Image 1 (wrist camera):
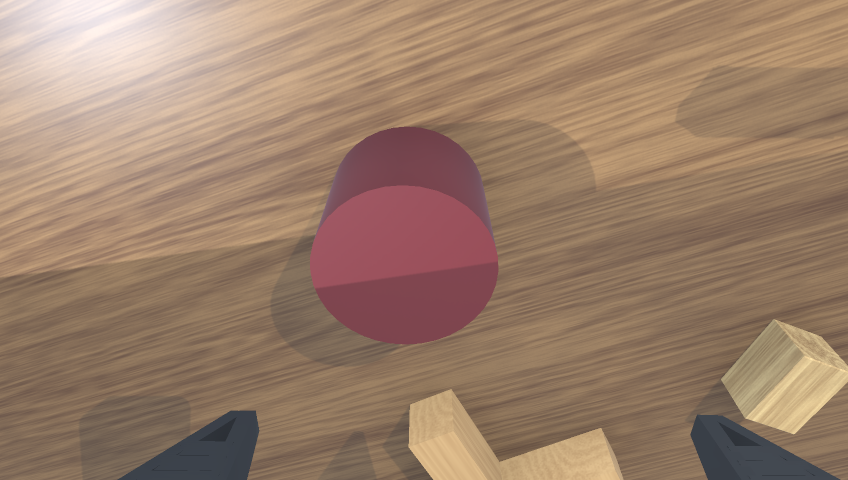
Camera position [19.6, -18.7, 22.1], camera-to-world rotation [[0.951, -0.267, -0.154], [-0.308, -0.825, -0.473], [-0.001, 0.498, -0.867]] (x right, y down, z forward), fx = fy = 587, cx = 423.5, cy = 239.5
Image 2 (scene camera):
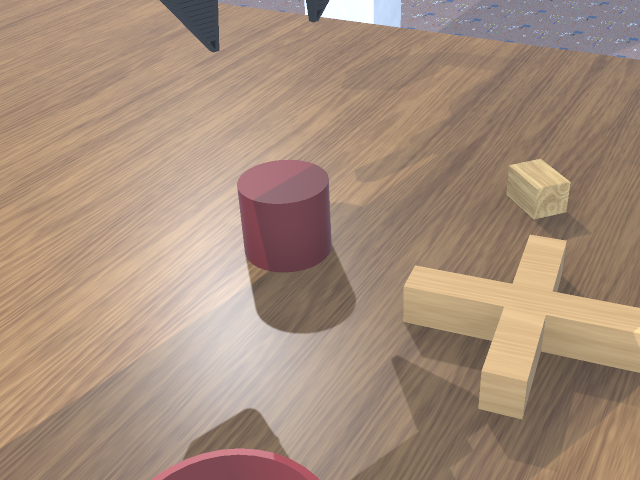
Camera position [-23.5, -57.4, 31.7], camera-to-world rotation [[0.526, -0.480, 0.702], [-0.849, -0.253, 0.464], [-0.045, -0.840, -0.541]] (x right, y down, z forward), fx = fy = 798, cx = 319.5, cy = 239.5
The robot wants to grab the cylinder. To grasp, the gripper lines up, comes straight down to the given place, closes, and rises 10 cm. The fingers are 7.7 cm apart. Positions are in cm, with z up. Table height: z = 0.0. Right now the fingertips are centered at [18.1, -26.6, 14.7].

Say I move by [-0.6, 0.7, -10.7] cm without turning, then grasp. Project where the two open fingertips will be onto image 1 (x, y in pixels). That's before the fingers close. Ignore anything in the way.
[312, 161] and [545, 164]

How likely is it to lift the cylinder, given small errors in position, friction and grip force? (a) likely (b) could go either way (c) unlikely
c

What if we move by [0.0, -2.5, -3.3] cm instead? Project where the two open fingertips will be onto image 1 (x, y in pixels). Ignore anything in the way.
[335, 385] and [648, 388]

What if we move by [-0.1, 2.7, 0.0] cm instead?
[176, 302] and [673, 307]

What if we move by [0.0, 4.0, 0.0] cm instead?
[134, 232] and [668, 238]
